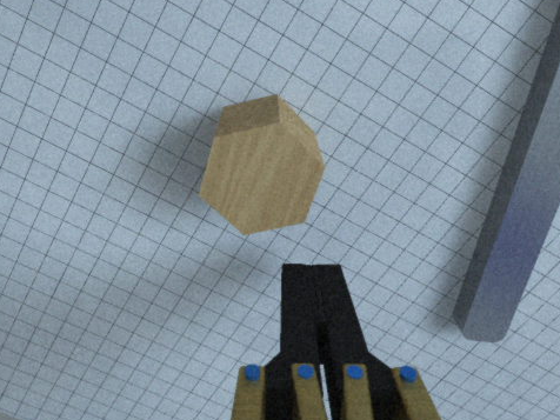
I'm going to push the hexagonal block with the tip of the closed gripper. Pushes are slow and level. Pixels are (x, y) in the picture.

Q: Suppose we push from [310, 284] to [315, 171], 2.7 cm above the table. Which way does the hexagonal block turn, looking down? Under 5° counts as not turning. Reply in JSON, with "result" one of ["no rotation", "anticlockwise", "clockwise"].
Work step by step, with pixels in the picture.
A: In the picture, it goes mostly up.
The center of mass is at [261, 161]. Projected to the push's height, it's at [261, 170].
The push's line passes right of the center of mass.
Pushing up, right of the center of mass, turns it counterclockwise.
Answer: {"result": "anticlockwise"}
